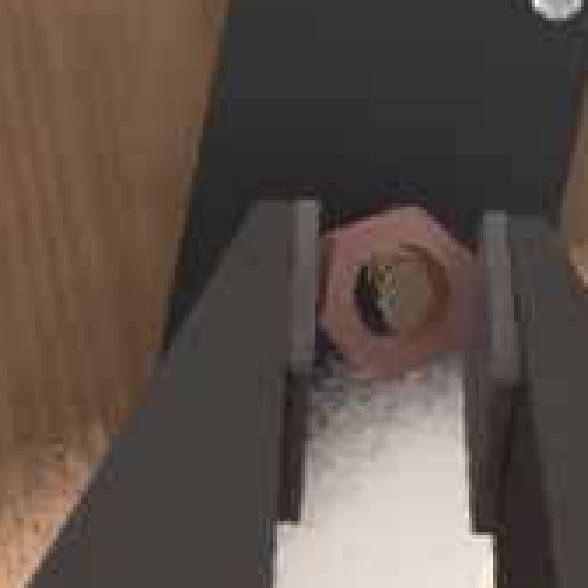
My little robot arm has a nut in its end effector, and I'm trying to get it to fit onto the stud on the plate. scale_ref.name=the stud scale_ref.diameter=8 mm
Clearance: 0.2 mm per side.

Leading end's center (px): [383, 291]
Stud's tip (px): [423, 299]
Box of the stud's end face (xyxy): [381, 258, 464, 340]
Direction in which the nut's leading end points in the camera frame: [-0.22, 0.03, 0.97]
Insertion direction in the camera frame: [-0.07, -0.11, 0.99]
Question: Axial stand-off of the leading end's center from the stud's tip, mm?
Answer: Hard to tell from nearly end-on: about 0 to 14 mm. A side view would settle it.
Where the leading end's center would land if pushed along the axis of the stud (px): [376, 275]
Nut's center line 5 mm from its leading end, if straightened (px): [388, 302]
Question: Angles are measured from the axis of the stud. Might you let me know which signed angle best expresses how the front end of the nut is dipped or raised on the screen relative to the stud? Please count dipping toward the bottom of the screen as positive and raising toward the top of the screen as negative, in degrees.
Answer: +8°
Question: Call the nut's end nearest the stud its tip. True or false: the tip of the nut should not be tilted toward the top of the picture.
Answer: False
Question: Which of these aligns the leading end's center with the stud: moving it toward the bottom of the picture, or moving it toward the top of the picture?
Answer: Down
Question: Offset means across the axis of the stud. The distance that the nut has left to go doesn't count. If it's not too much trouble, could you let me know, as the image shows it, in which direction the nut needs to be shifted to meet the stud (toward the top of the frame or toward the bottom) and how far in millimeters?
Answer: Toward the bottom of the frame, 2 mm
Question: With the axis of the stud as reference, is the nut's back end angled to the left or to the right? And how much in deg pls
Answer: 9° right
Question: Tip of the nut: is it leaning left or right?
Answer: Left.
